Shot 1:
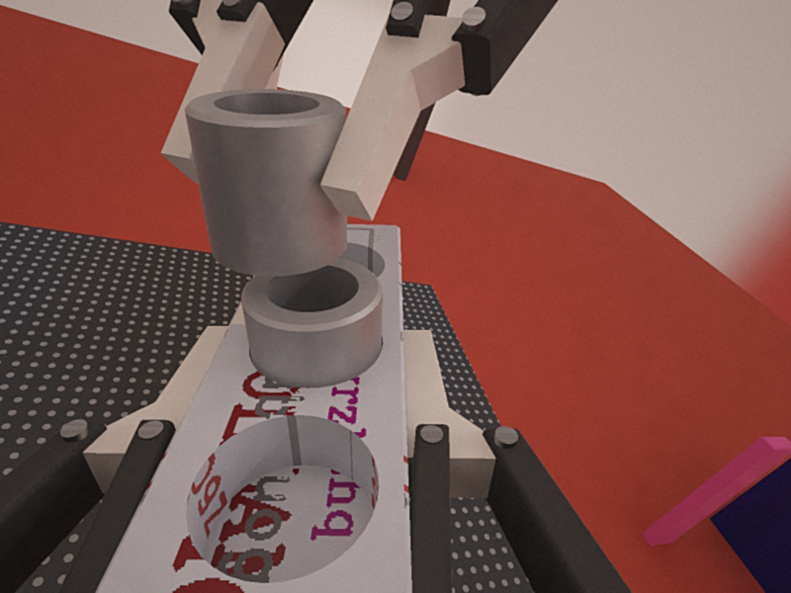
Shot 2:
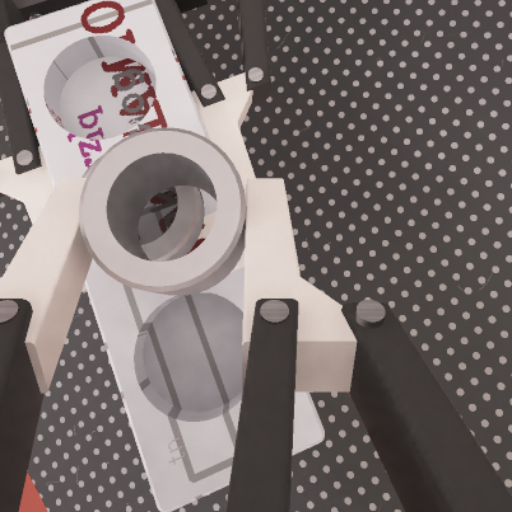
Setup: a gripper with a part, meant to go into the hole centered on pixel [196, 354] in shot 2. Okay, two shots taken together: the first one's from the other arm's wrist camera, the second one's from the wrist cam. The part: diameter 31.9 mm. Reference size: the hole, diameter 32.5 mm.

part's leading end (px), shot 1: (281, 242)
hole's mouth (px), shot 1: (334, 263)
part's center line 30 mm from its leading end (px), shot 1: (268, 111)
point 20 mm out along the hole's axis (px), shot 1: (331, 204)
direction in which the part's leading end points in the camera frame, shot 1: [-0.05, 0.83, 0.55]
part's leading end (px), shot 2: (181, 227)
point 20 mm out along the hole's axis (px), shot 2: (190, 361)
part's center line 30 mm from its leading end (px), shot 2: (163, 207)
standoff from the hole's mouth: 22 mm
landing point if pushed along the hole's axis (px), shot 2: (189, 237)
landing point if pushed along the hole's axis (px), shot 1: (289, 316)
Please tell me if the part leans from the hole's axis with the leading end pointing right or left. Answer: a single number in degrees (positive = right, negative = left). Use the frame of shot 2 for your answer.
+1.5
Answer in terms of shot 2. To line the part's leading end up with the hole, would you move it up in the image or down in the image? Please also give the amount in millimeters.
down, 31 mm
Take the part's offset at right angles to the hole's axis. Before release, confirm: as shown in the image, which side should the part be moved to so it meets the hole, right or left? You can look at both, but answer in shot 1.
Right
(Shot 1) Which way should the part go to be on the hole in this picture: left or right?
right
